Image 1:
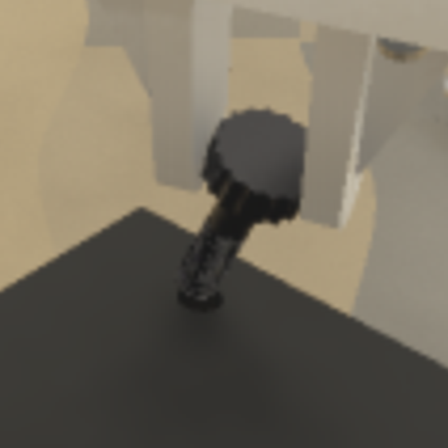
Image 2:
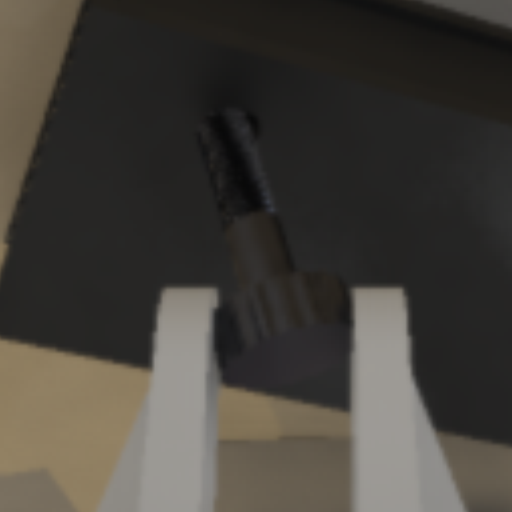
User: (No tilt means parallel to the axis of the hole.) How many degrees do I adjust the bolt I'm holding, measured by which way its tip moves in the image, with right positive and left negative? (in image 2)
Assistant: 18°

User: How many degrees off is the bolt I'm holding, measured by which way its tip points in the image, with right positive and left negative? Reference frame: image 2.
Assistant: -18°

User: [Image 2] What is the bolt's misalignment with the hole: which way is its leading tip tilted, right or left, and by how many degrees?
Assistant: Left, 18 degrees

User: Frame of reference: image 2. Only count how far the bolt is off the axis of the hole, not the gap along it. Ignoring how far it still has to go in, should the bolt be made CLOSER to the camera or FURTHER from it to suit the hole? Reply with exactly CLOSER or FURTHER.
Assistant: FURTHER

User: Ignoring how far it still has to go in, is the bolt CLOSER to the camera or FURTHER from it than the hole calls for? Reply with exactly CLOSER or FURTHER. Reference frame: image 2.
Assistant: CLOSER

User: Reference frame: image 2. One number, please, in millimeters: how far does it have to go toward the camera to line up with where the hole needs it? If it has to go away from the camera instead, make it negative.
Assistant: -1.8 mm

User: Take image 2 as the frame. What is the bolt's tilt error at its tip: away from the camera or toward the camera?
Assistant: The tip is off by 11° toward the camera.

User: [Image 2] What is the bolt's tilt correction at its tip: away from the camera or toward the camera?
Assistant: The tip needs 11° away from the camera.

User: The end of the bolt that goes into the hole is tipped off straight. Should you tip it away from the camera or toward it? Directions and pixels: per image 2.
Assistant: away

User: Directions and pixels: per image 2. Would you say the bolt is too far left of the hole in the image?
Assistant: Yes

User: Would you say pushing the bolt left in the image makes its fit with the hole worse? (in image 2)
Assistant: Yes
